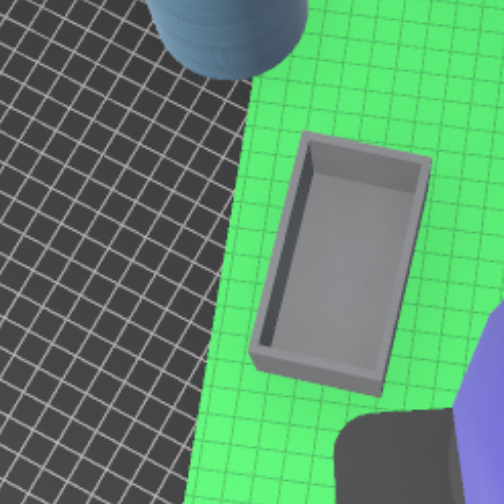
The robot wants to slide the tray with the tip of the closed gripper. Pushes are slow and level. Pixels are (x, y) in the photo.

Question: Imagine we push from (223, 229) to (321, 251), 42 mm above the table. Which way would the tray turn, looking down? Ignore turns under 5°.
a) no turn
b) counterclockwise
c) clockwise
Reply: a

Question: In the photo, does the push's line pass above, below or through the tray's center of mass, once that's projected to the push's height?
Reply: Through it

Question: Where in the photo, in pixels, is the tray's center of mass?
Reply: (342, 269)

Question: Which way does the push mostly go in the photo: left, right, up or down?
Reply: right
